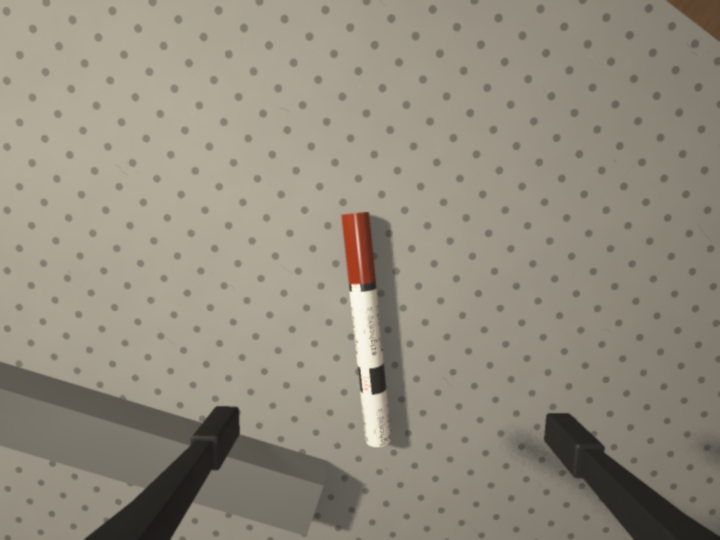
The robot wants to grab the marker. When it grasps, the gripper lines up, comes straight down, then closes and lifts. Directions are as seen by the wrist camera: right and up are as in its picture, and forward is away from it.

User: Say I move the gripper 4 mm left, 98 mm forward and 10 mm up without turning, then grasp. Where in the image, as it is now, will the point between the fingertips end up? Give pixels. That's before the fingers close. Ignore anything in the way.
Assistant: (369, 336)

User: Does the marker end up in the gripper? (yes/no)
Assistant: no
